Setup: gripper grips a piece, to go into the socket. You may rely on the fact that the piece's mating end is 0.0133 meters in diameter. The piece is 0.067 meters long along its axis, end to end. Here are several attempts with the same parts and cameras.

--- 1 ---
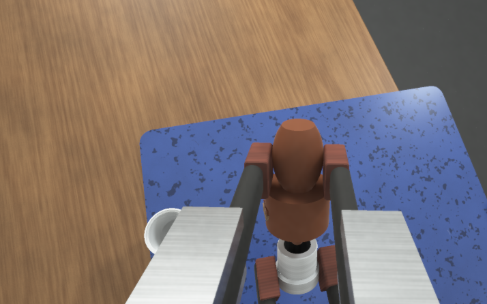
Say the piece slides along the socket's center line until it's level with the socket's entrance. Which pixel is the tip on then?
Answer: (297, 243)
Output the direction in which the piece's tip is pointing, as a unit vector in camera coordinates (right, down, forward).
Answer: [-0.02, 0.93, 0.37]

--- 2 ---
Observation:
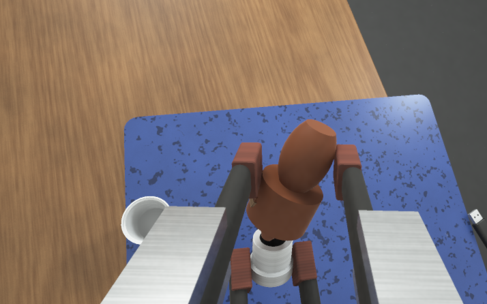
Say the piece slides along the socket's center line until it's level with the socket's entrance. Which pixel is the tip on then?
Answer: (266, 242)
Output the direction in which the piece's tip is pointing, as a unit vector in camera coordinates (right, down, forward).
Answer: [-0.41, 0.86, 0.30]
